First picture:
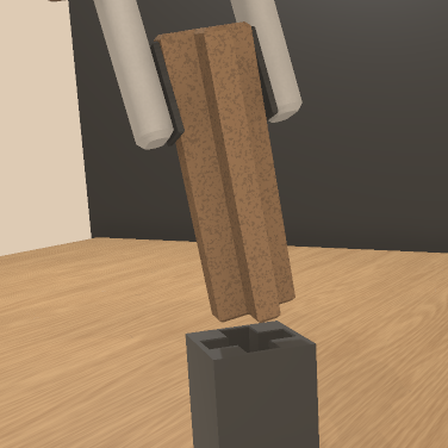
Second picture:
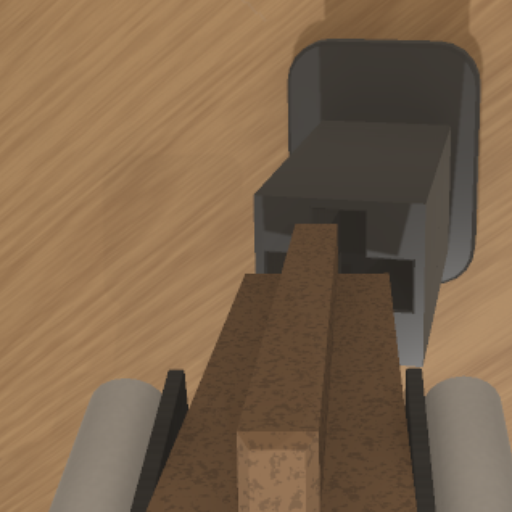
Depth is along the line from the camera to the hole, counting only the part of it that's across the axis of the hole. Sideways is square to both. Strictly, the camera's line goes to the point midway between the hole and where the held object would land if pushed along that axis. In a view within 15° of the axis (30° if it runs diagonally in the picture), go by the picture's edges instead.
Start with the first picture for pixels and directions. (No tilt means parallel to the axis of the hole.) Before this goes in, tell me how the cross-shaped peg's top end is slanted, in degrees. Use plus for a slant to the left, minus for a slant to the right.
+7°

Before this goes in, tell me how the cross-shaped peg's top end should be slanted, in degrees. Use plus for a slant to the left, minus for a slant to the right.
-7°

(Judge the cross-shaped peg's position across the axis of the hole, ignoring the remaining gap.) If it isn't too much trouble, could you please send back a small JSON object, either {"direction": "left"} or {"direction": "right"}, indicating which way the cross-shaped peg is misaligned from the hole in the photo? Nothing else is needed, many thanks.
{"direction": "right"}

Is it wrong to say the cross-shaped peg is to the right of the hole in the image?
No

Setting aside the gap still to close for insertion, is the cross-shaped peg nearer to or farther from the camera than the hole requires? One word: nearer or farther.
nearer

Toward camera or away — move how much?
1 mm away from the camera.

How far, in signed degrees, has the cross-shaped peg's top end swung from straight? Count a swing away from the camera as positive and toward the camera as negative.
-9°

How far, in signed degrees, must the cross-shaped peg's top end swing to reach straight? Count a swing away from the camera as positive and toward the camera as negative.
+9°
